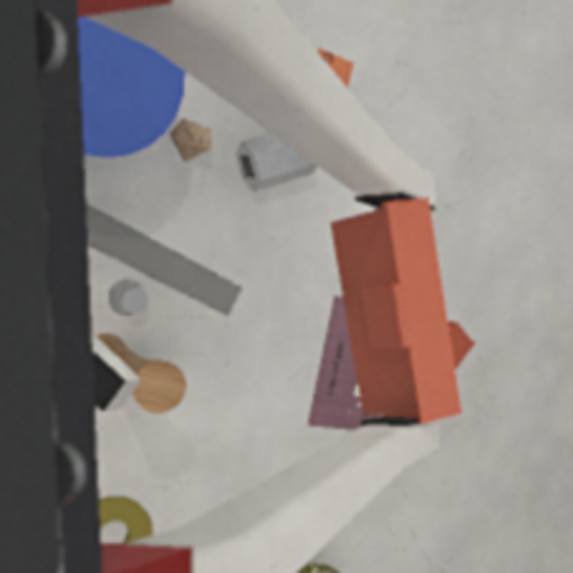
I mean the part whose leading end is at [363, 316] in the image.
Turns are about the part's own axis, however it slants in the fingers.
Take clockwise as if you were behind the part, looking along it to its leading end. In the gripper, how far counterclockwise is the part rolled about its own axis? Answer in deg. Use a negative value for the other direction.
9
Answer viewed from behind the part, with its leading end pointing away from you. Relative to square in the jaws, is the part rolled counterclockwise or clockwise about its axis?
Counterclockwise
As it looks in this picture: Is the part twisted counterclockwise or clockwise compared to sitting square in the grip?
Counterclockwise
